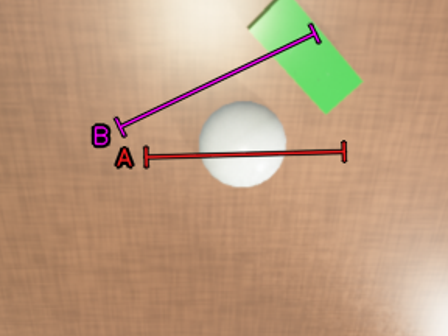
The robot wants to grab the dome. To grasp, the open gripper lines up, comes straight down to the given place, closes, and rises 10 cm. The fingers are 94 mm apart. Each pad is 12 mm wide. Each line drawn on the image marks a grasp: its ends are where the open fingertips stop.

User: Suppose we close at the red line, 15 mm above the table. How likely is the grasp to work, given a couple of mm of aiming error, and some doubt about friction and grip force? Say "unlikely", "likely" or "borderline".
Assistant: unlikely
